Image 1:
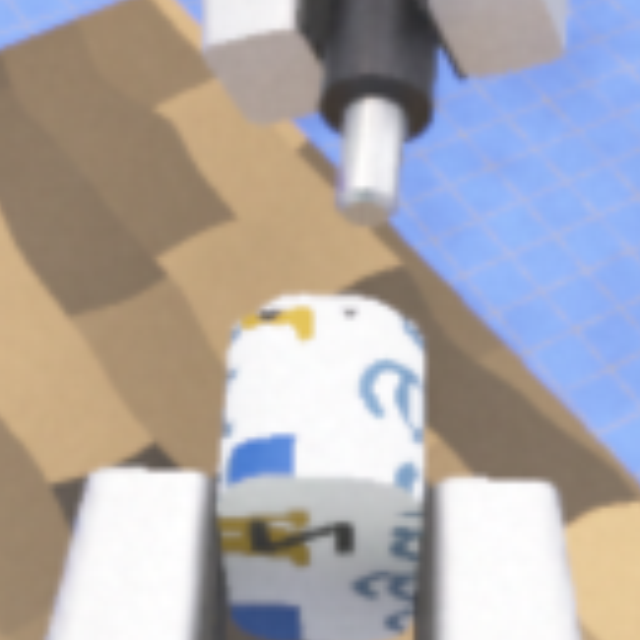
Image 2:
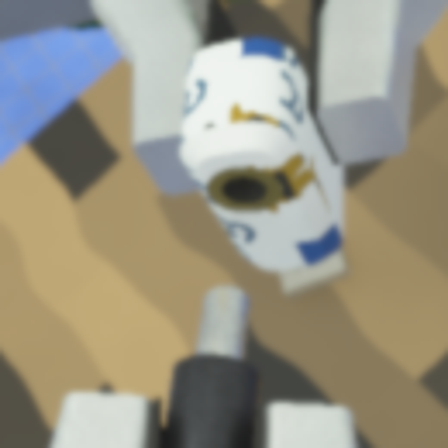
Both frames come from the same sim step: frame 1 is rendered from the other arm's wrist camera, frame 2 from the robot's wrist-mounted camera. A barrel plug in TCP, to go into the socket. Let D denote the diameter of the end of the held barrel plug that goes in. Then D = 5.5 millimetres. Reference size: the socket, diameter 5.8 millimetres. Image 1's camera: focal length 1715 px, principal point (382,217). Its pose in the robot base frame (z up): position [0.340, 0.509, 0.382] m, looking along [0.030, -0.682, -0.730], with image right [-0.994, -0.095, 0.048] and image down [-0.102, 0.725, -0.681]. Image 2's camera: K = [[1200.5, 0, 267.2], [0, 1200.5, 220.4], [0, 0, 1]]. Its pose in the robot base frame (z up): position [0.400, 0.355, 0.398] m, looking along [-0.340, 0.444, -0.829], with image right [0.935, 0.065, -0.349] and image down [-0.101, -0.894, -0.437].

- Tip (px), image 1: (365,214)
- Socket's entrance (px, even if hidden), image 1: (337,349)
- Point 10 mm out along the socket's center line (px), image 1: (342,244)
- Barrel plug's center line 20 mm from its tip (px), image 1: (383,33)
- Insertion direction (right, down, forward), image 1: [-0.02, 0.82, -0.58]
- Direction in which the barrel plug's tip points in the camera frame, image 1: [-0.08, 0.82, -0.56]
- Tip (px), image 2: (228,294)
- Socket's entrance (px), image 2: (244,190)
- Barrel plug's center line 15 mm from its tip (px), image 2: (213,407)
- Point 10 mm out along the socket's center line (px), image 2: (240,256)
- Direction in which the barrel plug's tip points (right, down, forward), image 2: [0.10, -0.81, 0.57]
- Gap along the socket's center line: 14.2 mm
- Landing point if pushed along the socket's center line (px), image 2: (234,199)
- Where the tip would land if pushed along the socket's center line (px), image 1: (360,359)
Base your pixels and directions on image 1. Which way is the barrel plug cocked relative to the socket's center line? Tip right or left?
Left
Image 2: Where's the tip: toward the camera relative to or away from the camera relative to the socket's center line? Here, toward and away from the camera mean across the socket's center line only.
Away
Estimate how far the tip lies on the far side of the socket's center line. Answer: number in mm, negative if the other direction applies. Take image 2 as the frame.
2.0
